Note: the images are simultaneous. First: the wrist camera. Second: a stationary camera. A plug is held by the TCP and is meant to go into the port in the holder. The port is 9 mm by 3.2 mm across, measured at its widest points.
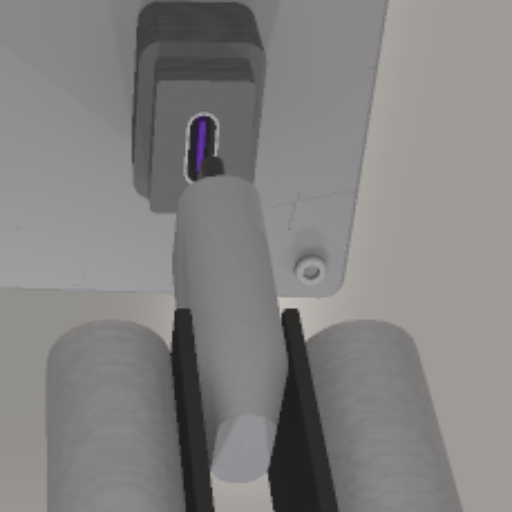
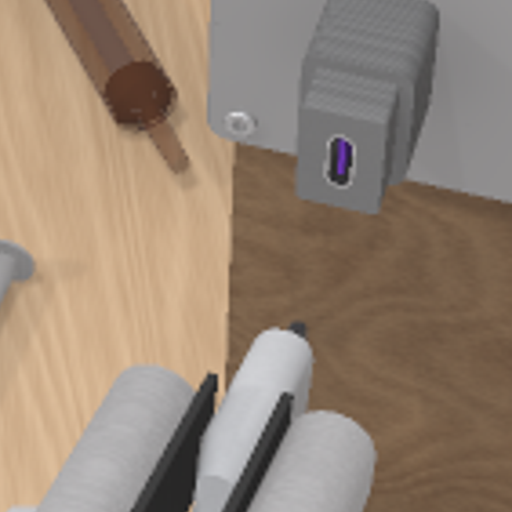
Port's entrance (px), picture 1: (201, 149)
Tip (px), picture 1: (208, 186)
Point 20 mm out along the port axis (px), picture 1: (211, 223)
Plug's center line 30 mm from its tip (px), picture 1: (237, 402)
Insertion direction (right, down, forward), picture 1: [0.05, -0.56, 0.83]
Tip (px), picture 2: (296, 345)
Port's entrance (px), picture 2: (340, 161)
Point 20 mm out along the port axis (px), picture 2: (303, 265)
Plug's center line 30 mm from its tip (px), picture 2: (227, 479)
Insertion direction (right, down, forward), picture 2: [0.21, -0.71, 0.68]
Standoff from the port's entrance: 27.1 mm
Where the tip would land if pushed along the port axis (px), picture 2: (346, 203)
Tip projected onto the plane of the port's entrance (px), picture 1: (195, 89)
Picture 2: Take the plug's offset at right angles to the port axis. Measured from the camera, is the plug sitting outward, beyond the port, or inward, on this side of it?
Outward
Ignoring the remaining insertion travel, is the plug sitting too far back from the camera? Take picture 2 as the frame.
Yes.
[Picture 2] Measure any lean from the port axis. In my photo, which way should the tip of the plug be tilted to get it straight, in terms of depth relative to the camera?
Toward the camera
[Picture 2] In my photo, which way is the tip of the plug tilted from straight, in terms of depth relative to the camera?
Away from the camera
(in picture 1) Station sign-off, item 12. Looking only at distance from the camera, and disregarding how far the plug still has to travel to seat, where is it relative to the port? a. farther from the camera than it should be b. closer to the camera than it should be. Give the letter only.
b
